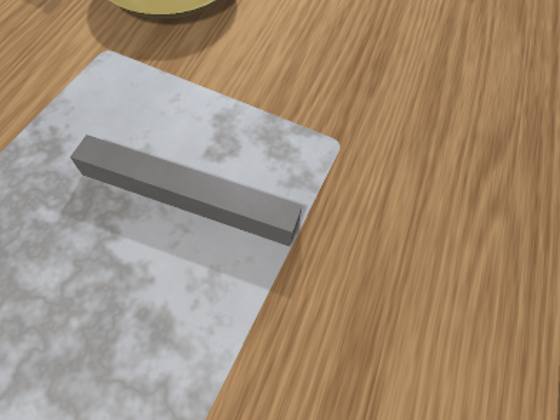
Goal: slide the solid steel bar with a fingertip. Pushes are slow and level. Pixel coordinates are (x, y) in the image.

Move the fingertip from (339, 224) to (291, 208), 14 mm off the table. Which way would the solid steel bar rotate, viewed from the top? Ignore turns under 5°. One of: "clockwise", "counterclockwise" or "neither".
neither
